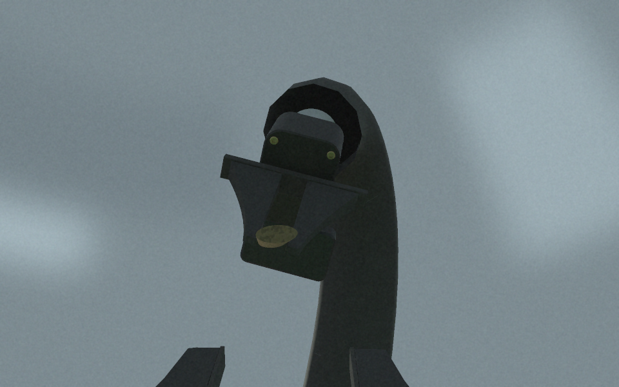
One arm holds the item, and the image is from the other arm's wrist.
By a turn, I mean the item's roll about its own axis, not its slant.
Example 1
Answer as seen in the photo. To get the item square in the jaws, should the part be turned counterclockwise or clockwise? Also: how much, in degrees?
Clockwise, 18 deg
